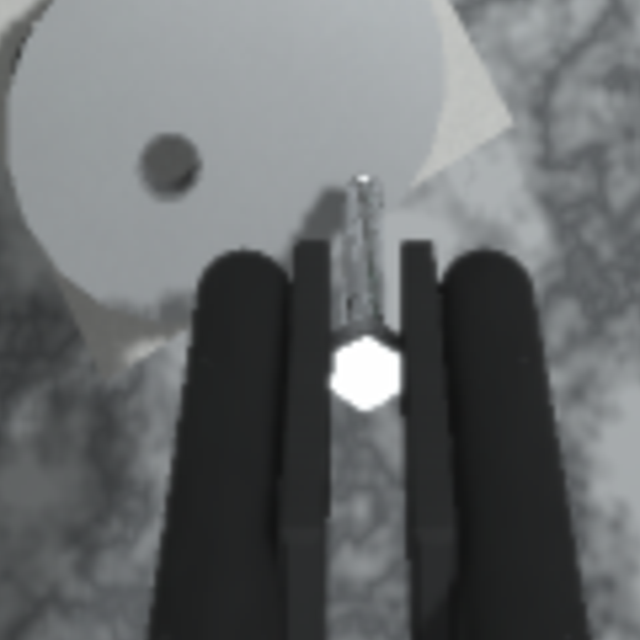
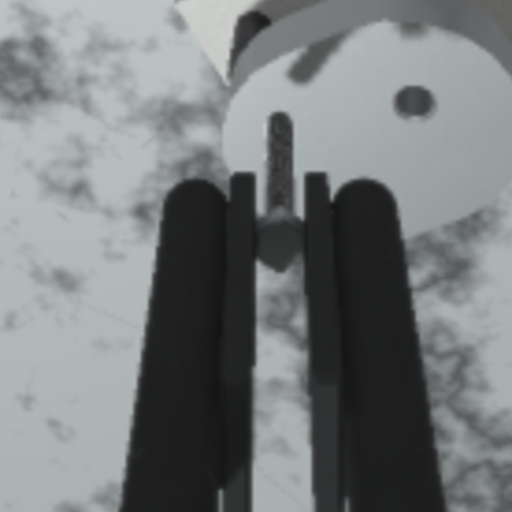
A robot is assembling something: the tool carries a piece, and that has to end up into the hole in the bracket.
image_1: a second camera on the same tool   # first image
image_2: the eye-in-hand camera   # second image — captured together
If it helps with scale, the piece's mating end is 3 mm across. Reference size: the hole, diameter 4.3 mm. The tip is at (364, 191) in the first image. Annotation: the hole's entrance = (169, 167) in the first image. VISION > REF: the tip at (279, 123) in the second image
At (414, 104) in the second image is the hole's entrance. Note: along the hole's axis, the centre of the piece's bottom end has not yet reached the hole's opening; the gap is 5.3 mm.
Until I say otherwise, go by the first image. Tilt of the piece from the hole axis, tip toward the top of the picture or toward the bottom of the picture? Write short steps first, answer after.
Tip at (364, 191)
20 mm back along its center line: (365, 342)
If it were straight, that would be at (390, 251)
The difference has a component of 93.6 px toward the bottom of the picture
At about 16.55 px/mm, that's 93.6 / 16.55 = 5.7 mm
Its tail end leans asin(5.7 / 20) = 17° that way, so its tip points toward the top of the picture
=> up
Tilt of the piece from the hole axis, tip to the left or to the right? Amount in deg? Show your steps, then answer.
Tip at (364, 191)
20 mm back along its center line: (365, 342)
If it were straight, that would be at (390, 251)
The difference has a component of 24.0 px to the left
At about 14.75 px/mm, that's 24.0 / 14.75 = 1.6 mm
Its tail end leans asin(1.6 / 20) = 5° that way, so its tip points to the right
=> right, 5 degrees
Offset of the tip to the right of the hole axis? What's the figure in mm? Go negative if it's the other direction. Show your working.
Tip at (364, 191), hole at (169, 167)
Gap along the axis ≈ 5.3 mm
Pushed straight in, it lands at (358, 178)
Its miss has a component of 189.3 px to the right
Scale that way ≈ 12.55 px/mm
Offset = 189.3 / 12.55 = 15.1 mm
=> 15.1
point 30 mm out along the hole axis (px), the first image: (166, 254)
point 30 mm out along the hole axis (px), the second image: (419, 344)
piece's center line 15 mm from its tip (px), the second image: (279, 197)
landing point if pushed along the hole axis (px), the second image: (282, 88)
